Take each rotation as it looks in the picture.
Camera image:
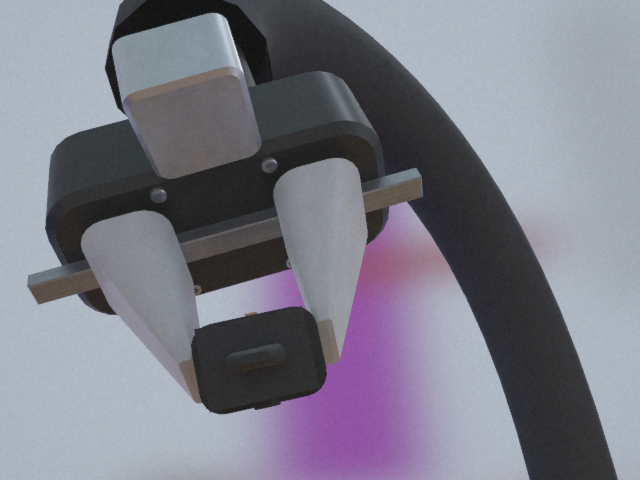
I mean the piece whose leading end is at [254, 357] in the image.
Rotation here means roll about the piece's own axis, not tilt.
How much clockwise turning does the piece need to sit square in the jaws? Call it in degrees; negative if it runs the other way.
-4.0
